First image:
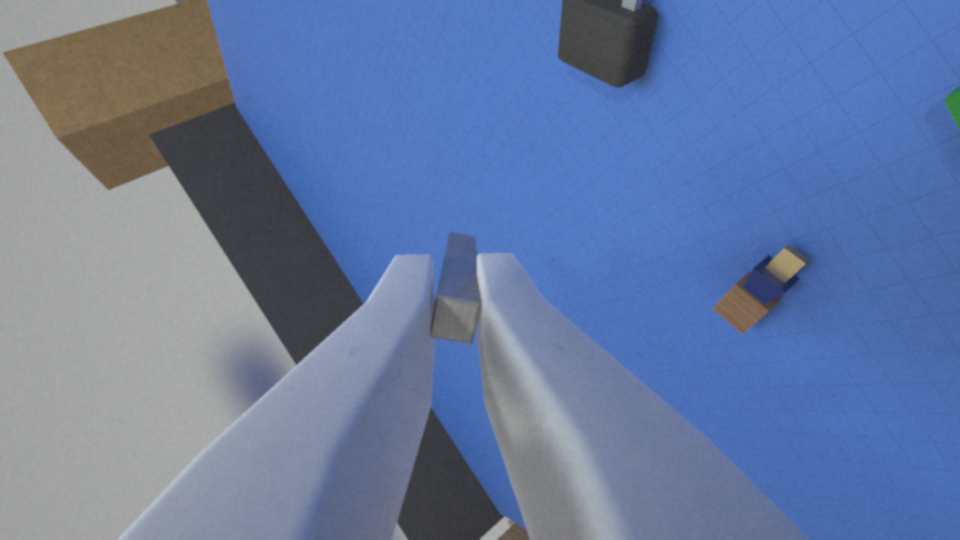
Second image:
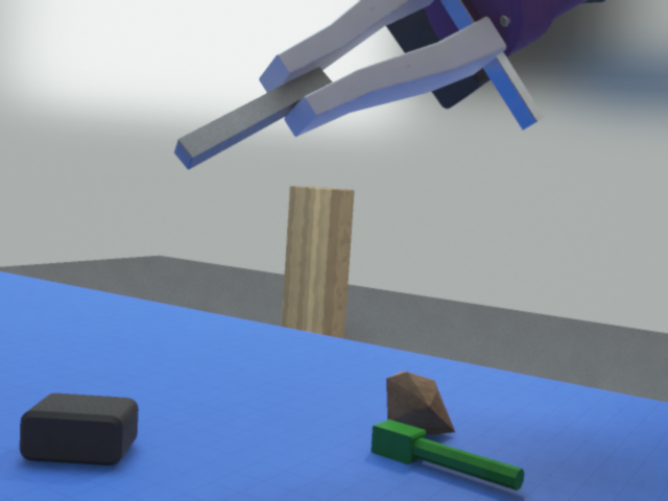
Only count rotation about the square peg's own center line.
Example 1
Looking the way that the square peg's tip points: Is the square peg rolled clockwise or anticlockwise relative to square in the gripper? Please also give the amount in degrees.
11° clockwise
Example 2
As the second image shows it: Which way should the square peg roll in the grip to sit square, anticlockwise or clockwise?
Clockwise
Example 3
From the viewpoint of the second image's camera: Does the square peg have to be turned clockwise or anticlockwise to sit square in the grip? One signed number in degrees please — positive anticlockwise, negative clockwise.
-11
